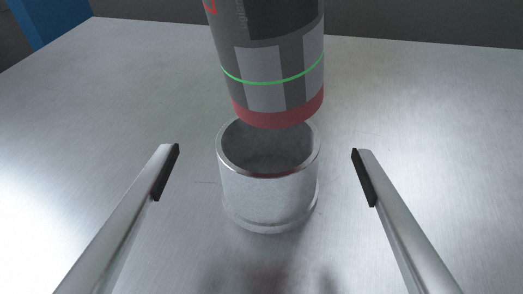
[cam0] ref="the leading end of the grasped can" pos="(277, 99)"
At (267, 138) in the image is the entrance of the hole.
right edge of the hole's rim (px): (314, 137)
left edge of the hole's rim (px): (221, 139)
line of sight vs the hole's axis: 48°
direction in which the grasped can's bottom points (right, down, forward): [0.15, 0.64, 0.75]
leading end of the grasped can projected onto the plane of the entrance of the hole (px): (277, 140)
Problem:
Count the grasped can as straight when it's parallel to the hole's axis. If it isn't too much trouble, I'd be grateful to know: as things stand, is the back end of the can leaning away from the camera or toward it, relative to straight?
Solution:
Toward
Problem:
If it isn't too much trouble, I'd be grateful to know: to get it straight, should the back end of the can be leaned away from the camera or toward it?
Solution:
Away
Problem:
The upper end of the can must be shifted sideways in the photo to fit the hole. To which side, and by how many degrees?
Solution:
Right, 6°
